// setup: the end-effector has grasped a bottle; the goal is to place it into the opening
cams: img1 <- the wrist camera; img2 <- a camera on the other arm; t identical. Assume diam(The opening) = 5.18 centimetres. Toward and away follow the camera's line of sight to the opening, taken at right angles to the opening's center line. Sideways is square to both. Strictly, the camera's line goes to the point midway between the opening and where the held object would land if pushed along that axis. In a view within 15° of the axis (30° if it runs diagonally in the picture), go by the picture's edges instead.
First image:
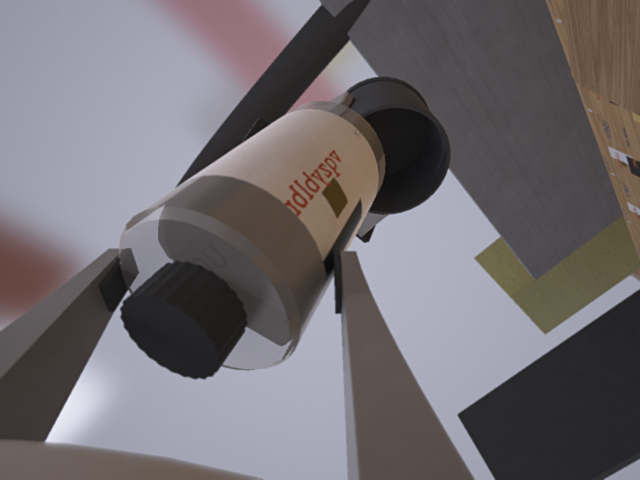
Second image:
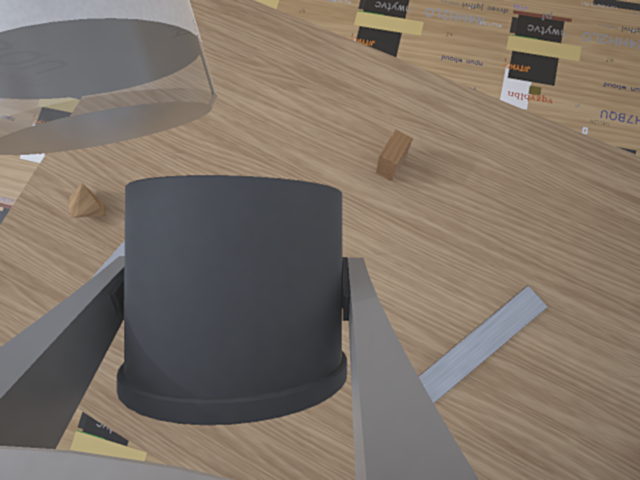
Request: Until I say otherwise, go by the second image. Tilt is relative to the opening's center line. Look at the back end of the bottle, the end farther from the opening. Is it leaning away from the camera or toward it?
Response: Toward it
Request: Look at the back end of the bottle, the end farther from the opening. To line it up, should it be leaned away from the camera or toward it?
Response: Away
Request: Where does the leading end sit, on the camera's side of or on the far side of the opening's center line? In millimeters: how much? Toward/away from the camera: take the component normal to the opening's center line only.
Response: camera's side, 4.5 mm
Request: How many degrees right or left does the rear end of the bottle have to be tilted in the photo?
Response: 18.2° right.
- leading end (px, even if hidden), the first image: (327, 160)
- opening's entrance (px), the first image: (390, 164)
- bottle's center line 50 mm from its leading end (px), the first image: (277, 217)
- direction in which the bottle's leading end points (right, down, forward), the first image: [0.35, -0.53, 0.77]
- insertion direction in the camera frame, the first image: [0.01, -0.56, 0.83]
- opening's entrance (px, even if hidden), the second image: (239, 192)
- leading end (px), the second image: (111, 130)
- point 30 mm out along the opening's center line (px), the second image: (240, 80)
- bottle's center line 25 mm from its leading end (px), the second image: (69, 13)
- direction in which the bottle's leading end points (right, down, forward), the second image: [0.24, 0.94, 0.23]
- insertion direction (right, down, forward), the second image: [0.00, 1.00, 0.00]
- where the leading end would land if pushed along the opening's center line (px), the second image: (111, 183)
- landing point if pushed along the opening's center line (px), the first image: (327, 150)
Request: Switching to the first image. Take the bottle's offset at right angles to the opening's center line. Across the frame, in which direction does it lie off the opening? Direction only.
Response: left
